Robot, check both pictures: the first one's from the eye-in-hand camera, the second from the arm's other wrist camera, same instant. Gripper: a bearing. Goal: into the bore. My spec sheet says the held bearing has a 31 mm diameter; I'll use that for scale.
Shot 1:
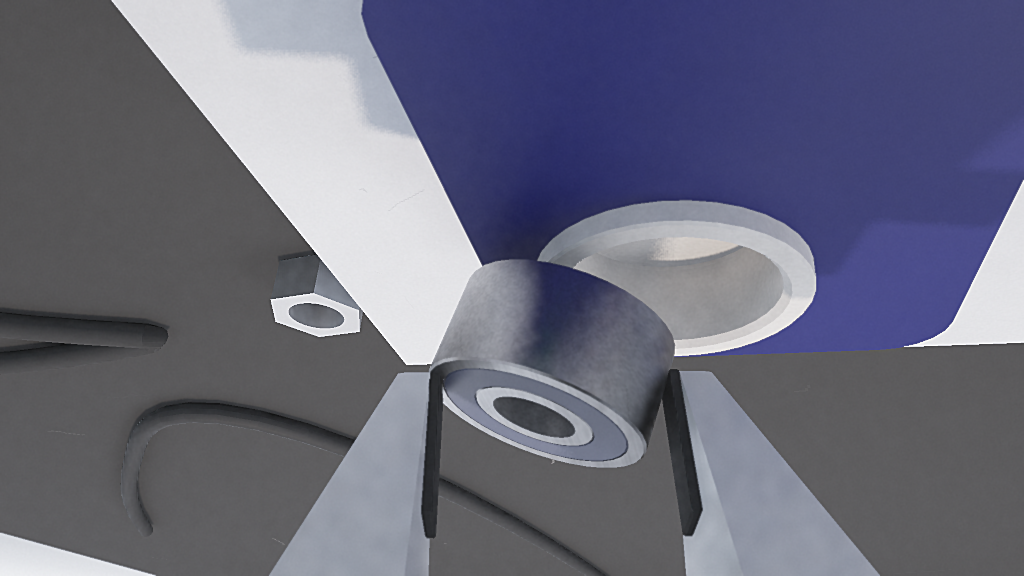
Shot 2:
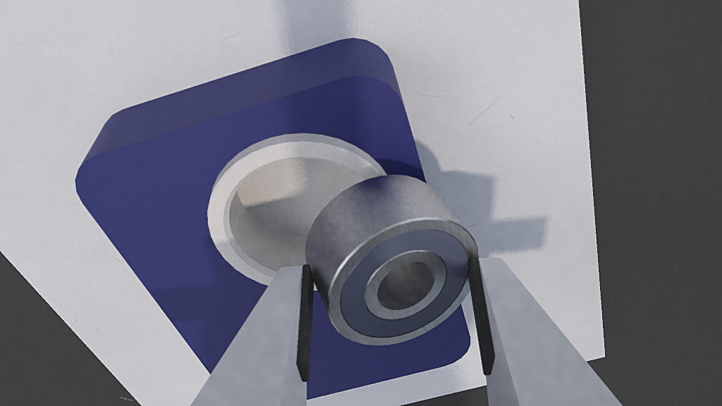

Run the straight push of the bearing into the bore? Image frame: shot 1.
Not yet. Swing the bearing's tail end 16° right, pivoting on its leading end. Move the bearing 14.7 mm right and 3.1 mm away from the camera. Then guide it straight in.
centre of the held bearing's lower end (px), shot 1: [568, 323]
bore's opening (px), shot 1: [671, 299]
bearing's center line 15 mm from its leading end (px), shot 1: [533, 417]
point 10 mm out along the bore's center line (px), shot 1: [673, 362]
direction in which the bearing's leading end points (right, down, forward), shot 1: [0.34, -0.82, 0.45]
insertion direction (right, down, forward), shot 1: [0.06, -0.87, 0.48]
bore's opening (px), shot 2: [304, 224]
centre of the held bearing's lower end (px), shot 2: [377, 239]
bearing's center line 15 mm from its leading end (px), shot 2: [406, 286]
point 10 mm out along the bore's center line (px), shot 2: [303, 255]
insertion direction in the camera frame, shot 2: [-0.07, -0.59, 0.80]
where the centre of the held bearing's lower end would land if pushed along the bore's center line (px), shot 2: [374, 222]
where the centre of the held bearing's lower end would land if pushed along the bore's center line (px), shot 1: [569, 289]
